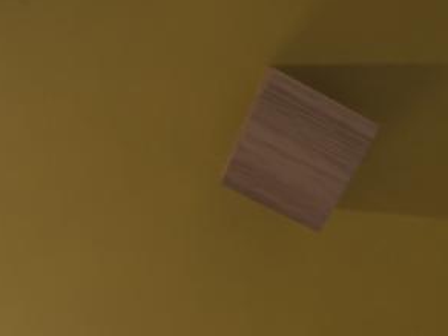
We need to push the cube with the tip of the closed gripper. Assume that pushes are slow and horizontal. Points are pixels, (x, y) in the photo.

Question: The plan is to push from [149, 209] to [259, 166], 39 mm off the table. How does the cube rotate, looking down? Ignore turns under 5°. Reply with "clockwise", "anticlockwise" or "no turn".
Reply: no turn
